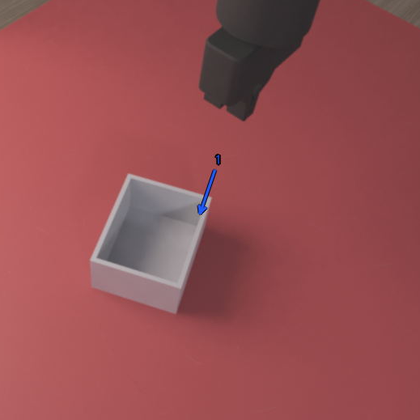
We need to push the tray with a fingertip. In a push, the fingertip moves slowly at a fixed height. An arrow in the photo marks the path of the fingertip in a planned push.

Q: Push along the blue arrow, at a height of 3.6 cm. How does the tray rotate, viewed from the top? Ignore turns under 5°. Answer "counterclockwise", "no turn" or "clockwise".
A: clockwise
